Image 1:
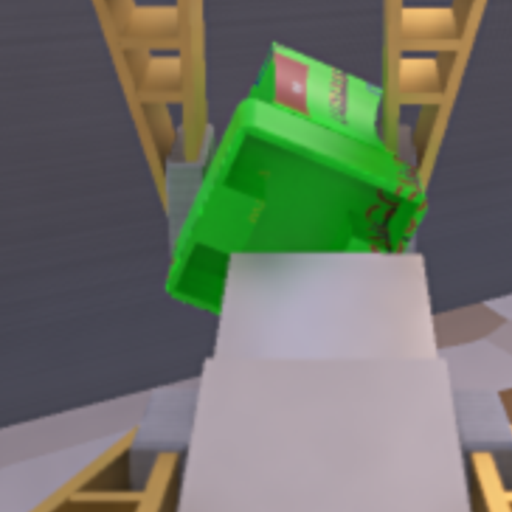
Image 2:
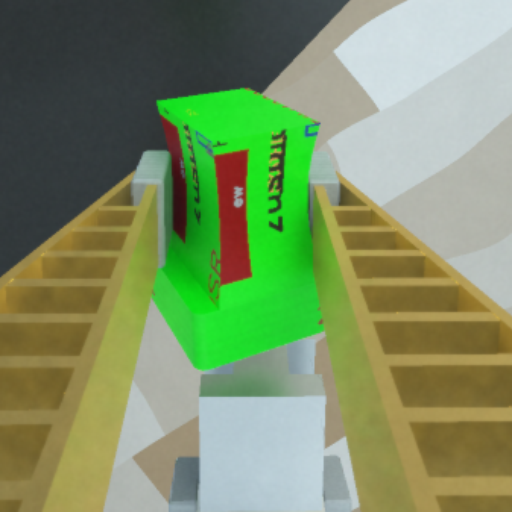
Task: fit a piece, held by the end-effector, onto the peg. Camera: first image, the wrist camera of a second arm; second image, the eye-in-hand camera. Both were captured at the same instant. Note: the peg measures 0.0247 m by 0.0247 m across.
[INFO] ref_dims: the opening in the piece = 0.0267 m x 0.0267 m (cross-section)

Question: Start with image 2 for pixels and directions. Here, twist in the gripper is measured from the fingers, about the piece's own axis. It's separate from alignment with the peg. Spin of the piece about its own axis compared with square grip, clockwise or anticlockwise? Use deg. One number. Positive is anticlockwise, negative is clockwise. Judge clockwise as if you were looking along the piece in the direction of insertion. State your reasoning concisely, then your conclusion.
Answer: Across its leading end, its midline runs from (170,329) to (303,290)
Square in the fingers, that would run from (166,311) to (312,306)
So it's rolled about 25° anticlockwise
Answer: 25
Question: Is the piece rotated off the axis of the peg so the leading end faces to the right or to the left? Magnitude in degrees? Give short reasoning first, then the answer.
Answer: Leading end at (239,309)
30 mm back along its center line: (234,167)
If it were straight, that would be at (240,167)
The difference has a component of 6.2 px to the left
At about 5.21 px/mm, that's 6.2 / 5.21 = 1.2 mm
Its rear end leans asin(1.2 / 30) = 2° that way, so its leading end points to the right
Answer: 2° right
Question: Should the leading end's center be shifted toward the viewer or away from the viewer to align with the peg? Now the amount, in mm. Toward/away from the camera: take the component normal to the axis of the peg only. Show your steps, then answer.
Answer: Image 2: leading end at (239,309), peg at (260,356)
Image 1: leading end at (295,247), peg at (326,336)
Let g be the gap along the axis, d the offset away from image 2's camera, and s the offset to the right in image 2
s ≈ -4.4 mm
In image 2 it looks 8.6 mm out along the axis: 0.81 g + 0.58 d + 0.01 s = 8.6
In image 1 it looks 12.5 mm out along the axis: 0.51 g - 0.86 d + 0.02 s = 12.5
Solving: g = 14.8 mm, d = -5.8 mm
Answer: 5.8 mm away
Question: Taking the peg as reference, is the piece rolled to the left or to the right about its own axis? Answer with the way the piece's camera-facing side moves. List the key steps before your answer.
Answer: Across its leading end, its midline runs from (170,329) to (303,290)
Matched to the peg, that would run from (166,311) to (312,306)
So it's rolled about 25° to the right
Answer: right
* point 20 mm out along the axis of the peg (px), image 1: (327,267)
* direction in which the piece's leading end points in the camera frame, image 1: [0.05, 0.40, -0.92]
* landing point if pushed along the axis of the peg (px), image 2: (239,374)
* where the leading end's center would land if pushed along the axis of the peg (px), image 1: (292,298)
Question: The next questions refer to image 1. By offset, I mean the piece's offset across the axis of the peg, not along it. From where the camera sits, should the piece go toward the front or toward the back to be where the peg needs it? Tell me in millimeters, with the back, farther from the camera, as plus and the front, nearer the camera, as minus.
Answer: +5.7 mm
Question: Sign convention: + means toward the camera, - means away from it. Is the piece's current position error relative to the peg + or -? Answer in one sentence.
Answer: The error is +.
